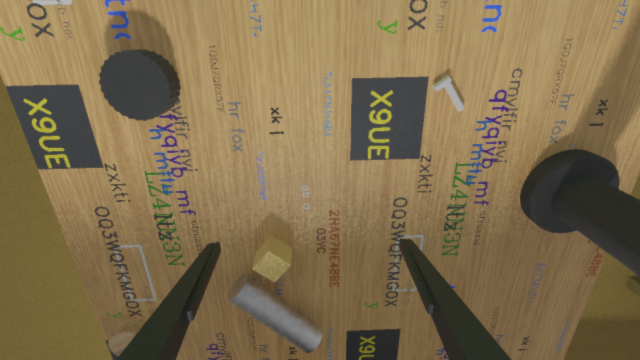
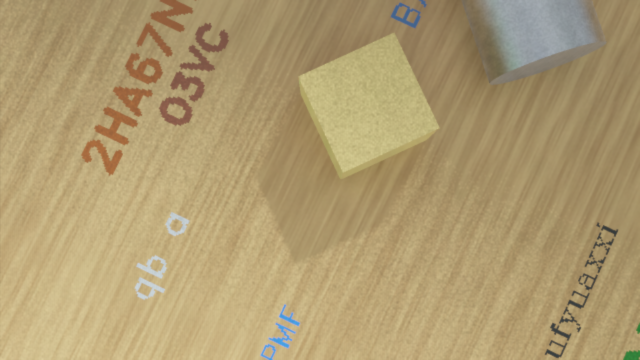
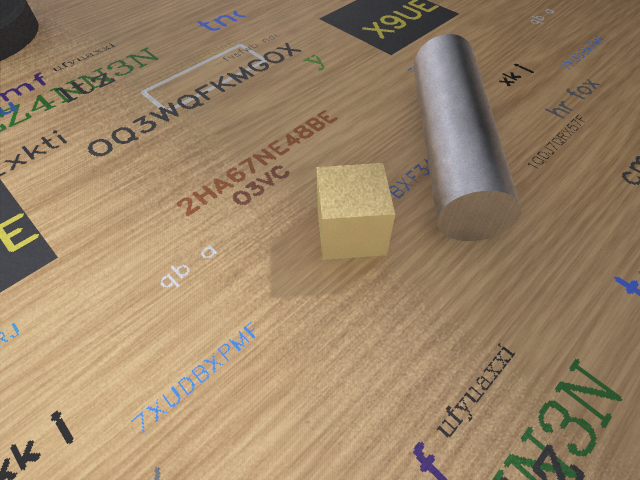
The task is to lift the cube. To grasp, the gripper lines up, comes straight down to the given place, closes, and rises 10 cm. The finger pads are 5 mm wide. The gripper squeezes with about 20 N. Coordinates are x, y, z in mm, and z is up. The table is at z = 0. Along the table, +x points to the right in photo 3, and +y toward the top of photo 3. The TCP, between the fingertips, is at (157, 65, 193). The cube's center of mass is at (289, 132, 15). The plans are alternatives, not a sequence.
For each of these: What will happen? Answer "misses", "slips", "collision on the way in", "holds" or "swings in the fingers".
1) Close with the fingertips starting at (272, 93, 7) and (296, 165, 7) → holds
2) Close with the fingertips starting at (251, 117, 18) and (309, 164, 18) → slips
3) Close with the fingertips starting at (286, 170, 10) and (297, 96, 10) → holds
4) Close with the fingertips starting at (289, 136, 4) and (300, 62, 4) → collision on the way in
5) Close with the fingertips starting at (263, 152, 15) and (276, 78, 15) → misses
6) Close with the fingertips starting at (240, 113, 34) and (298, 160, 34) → misses
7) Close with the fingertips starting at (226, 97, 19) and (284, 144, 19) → collision on the way in
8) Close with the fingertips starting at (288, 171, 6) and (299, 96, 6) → holds
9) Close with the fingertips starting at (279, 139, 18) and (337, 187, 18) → collision on the way in
